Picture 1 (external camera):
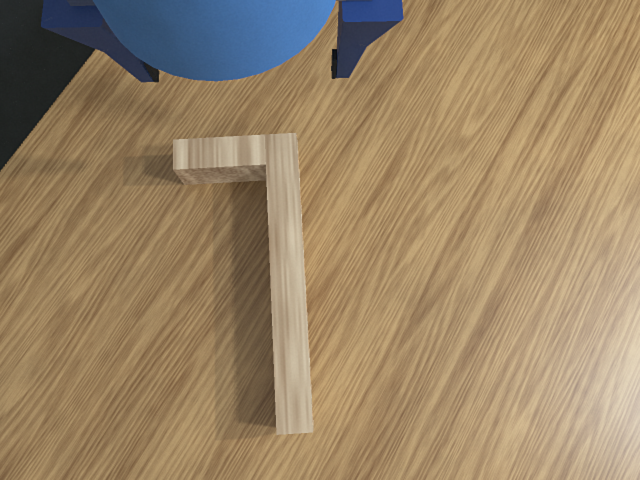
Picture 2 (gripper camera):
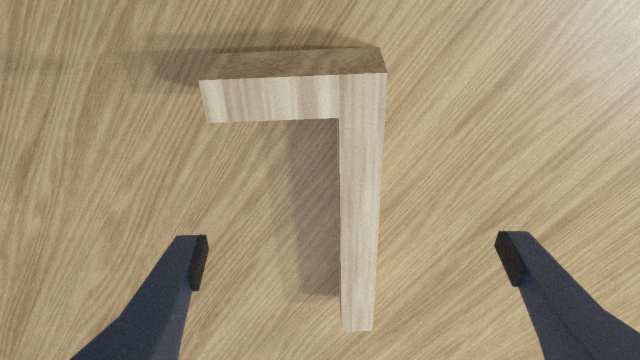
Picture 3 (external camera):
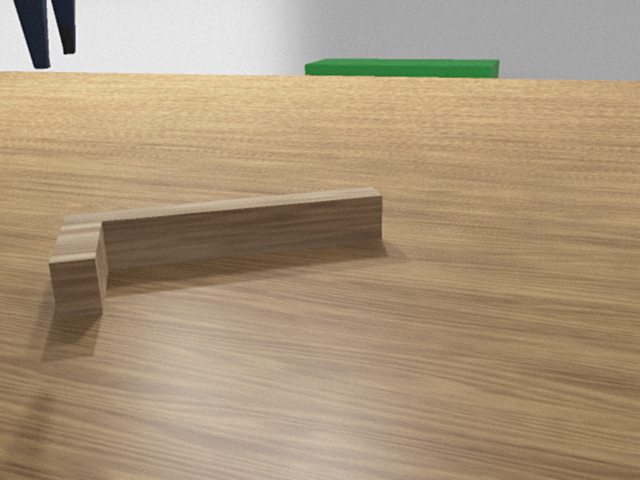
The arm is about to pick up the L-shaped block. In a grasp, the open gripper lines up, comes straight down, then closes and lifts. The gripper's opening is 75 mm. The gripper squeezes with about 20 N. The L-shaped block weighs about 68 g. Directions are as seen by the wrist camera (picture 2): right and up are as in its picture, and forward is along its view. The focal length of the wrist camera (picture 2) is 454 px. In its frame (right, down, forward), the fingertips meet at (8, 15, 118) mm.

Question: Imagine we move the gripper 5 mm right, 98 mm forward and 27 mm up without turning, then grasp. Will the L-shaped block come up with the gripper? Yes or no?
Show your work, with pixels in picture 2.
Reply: Open fingertips: (269, 157) and (426, 155)
Their height above the table: 12 mm
Way in: clear.
The fingers overlap it by 14 mm from their tips.
Width at the pads: 18 mm
Once gripped, the pads press on it head-on.
Weight: about 68 g
Center of mass: (339, 187), 20 mm horizontally from the middle of where it's gripped
The pads can hold that.
Answer: Yes

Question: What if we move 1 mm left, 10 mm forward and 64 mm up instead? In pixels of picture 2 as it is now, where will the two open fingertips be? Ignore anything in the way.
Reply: (212, 10) and (478, 8)

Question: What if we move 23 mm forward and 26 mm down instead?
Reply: (226, 315) and (467, 312)

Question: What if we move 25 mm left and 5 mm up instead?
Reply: (110, 219) and (398, 216)

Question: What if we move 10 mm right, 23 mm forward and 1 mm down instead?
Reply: (259, 235) and (498, 232)
